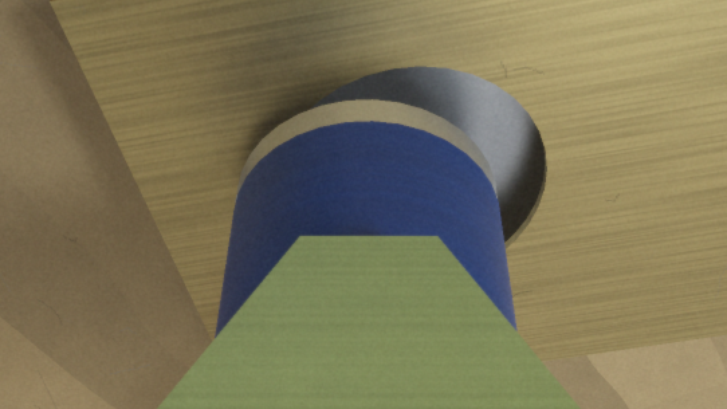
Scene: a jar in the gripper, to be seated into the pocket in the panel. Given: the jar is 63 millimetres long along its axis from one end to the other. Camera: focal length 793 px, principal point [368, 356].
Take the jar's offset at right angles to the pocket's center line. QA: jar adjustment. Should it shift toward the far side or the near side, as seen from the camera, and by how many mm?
Far side, 1.2 mm
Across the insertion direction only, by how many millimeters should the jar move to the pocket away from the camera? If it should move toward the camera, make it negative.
+1.2 mm
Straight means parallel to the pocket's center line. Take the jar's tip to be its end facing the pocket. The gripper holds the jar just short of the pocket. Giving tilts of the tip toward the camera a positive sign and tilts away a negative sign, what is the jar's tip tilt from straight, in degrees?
+2.2°
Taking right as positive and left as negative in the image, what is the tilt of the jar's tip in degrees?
3.9°
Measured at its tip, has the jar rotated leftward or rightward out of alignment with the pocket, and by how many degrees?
Rightward, 3.9°
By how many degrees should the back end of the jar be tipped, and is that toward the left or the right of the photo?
3.9°, toward the right.
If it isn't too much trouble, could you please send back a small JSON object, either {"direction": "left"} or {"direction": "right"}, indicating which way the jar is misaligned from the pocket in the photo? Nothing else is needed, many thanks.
{"direction": "left"}
